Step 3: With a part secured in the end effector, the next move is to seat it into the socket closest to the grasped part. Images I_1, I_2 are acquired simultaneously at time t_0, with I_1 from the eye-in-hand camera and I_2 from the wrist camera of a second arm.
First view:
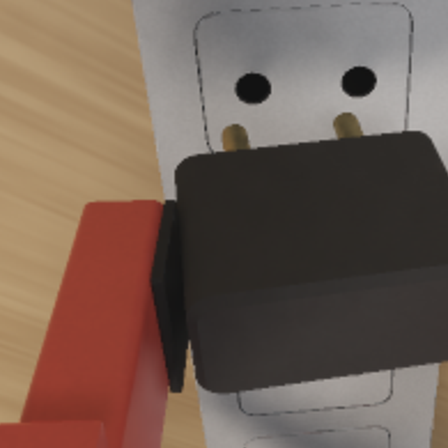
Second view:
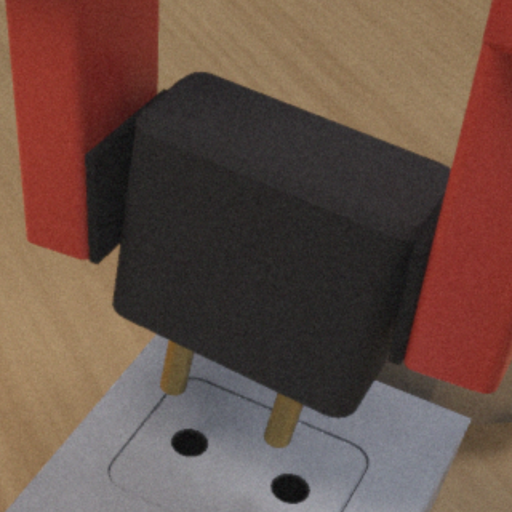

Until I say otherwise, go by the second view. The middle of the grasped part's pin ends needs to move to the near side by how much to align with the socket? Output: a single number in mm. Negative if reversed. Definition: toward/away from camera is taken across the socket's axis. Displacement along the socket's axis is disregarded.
0
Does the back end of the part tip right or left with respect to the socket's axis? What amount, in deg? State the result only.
5° right
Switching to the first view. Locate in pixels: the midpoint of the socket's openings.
[306, 85]
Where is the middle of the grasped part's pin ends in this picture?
[290, 127]
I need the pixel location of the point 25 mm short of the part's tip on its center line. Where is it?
[314, 215]
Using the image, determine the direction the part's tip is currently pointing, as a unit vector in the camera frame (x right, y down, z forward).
[-0.18, -0.63, 0.76]
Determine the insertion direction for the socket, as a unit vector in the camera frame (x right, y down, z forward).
[-0.10, -0.65, 0.75]
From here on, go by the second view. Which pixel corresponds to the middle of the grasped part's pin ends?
[223, 413]
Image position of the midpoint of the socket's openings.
[239, 465]
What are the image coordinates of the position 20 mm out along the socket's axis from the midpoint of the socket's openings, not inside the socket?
[254, 382]
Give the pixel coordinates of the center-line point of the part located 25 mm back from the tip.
[255, 297]
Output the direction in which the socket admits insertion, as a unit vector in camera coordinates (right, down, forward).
[0.00, 0.66, 0.75]
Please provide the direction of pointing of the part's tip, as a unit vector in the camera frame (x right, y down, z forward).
[-0.08, 0.64, 0.76]
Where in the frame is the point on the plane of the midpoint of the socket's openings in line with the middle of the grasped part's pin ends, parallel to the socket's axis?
[216, 460]
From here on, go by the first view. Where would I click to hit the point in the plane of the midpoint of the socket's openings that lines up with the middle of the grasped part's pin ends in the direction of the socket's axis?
[285, 91]
